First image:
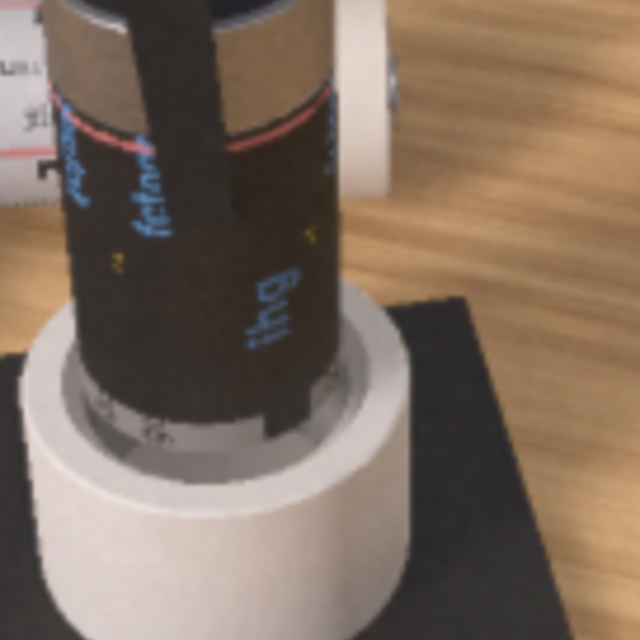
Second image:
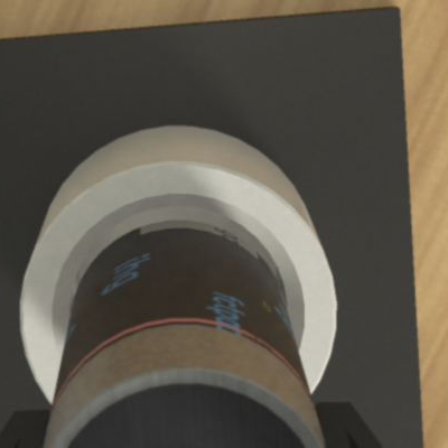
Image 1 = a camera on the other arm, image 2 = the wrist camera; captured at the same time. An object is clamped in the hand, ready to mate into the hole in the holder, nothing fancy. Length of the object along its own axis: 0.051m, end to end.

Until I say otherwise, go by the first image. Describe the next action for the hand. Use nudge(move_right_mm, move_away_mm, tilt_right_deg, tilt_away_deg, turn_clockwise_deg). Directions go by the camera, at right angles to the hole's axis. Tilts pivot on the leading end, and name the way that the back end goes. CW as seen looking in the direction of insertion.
nudge(0.3, 0.0, 0, 0, 0)
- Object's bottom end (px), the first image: (211, 361)
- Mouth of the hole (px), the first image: (215, 373)
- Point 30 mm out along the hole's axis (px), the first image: (201, 136)
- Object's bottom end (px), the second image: (178, 323)
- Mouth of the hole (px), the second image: (178, 317)
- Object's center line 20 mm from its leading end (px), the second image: (181, 384)
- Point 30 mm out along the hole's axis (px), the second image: (180, 411)
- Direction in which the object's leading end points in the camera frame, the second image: [-0.03, -0.18, 0.98]
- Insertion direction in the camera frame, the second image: [-0.02, -0.18, 0.98]
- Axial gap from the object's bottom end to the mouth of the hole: 1.6 mm
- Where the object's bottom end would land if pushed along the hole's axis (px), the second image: (178, 319)
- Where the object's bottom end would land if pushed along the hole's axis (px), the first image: (212, 373)
